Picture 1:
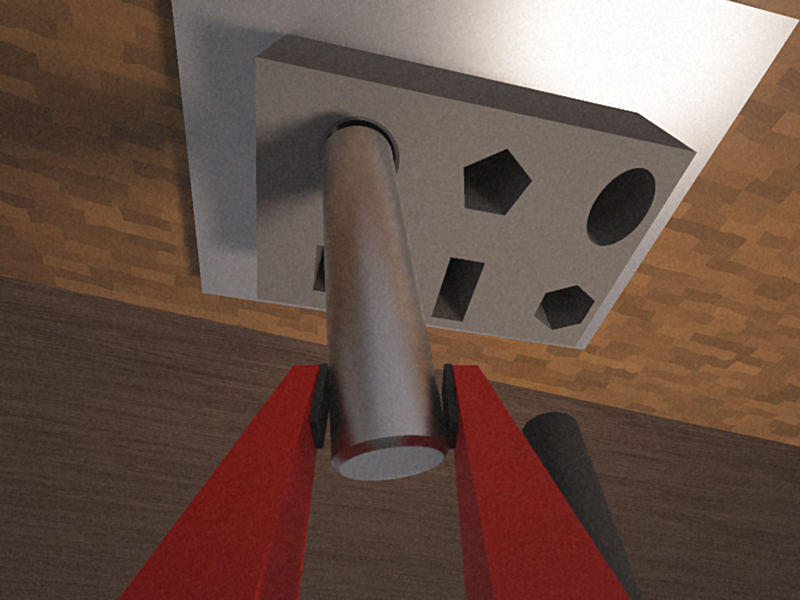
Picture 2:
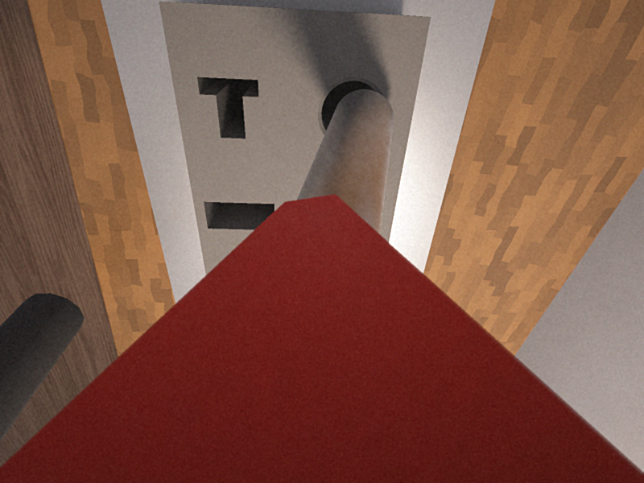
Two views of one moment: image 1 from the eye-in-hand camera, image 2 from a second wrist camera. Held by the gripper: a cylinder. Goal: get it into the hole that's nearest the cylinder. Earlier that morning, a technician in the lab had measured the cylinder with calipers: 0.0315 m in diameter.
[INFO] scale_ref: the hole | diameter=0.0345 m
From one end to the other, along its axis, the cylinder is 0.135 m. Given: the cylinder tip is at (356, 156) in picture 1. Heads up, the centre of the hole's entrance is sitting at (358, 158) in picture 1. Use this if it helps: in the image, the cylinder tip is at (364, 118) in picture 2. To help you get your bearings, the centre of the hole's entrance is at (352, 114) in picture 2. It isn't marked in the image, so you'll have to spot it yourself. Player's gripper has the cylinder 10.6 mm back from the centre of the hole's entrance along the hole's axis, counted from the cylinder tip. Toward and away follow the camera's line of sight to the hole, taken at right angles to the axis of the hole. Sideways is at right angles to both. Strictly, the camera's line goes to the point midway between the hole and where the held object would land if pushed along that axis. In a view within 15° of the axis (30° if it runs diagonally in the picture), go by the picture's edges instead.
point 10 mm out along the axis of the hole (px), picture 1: (357, 166)
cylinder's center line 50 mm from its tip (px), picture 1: (365, 235)
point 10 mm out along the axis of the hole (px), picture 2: (354, 119)
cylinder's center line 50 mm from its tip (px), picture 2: (350, 167)
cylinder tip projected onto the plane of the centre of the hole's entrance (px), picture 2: (361, 113)
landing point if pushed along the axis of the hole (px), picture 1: (358, 147)

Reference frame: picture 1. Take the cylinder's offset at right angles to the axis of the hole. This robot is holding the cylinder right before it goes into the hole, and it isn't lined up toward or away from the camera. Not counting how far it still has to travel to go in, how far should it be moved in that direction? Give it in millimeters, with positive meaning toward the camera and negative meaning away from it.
-5.1 mm

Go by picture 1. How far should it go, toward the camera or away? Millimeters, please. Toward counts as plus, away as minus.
-5.1 mm

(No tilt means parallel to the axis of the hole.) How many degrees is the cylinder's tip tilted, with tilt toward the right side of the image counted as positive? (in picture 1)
-10.8°

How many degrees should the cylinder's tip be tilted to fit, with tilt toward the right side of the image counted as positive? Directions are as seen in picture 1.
10.8°

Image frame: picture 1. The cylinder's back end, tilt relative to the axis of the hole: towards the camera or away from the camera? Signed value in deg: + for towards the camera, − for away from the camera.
-12.2

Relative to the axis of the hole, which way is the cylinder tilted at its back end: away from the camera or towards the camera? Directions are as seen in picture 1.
away

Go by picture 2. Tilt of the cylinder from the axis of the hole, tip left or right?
right

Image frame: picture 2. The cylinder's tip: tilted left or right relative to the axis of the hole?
right
